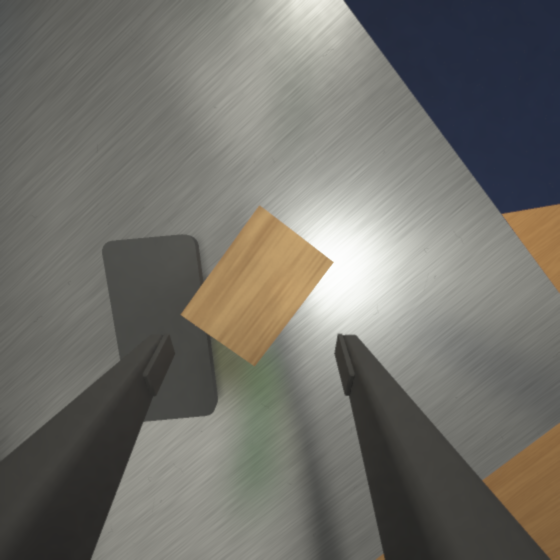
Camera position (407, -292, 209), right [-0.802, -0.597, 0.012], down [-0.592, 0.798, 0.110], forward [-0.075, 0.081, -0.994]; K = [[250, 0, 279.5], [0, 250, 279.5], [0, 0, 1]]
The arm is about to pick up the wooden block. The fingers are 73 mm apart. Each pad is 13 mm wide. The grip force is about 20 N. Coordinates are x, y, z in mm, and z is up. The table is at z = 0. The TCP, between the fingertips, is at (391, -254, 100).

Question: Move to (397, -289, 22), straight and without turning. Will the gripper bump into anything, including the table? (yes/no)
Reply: yes

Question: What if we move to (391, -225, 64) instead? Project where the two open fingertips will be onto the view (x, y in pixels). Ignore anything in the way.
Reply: (171, 358) and (292, 357)

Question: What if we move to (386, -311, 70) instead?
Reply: (262, 248) and (394, 248)

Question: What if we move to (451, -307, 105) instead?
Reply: (116, 155) and (301, 156)
